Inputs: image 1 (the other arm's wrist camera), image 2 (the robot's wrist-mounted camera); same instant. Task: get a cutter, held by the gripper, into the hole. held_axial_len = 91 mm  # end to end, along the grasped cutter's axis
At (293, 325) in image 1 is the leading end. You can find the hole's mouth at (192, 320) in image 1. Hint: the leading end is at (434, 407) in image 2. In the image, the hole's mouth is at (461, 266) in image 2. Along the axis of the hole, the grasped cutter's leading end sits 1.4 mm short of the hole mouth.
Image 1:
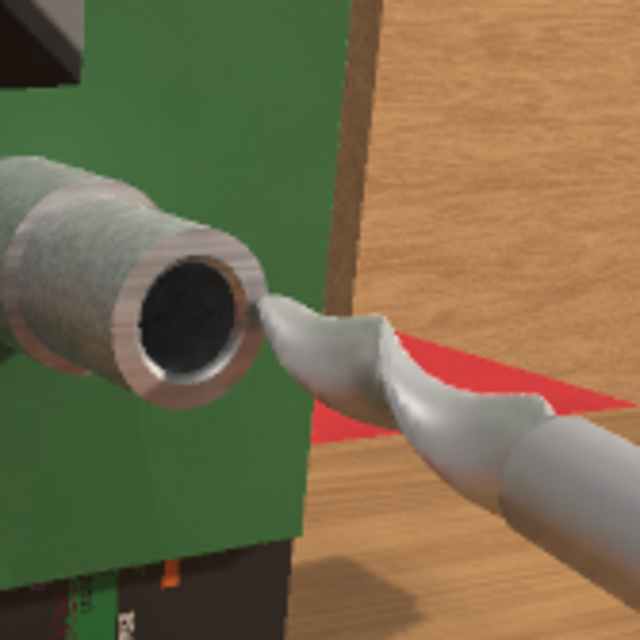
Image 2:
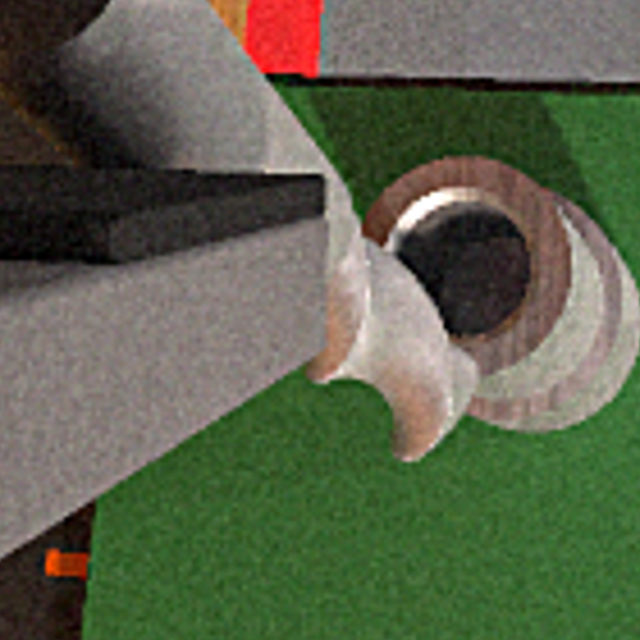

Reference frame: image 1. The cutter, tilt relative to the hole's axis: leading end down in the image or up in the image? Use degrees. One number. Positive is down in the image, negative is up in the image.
-5
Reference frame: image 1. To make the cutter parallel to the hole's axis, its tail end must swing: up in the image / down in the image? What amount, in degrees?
up, 5 deg
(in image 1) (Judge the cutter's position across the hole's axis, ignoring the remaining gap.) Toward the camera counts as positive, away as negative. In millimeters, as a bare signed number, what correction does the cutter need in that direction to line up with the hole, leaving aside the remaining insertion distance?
12.6
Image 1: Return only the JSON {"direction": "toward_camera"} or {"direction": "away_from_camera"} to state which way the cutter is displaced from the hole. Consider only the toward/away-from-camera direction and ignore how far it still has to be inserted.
{"direction": "away_from_camera"}
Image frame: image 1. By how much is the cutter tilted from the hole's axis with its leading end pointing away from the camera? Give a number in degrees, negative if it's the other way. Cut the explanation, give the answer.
8
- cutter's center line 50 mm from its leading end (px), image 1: (546, 473)
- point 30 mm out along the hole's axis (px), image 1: (356, 389)
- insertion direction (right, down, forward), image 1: [-0.50, -0.35, 0.79]
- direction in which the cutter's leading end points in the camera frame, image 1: [-0.36, -0.40, 0.85]
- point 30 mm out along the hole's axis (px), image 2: (388, 211)
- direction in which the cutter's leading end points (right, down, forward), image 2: [0.22, 0.38, 0.90]
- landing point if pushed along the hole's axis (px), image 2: (437, 408)
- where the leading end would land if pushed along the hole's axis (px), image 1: (286, 323)
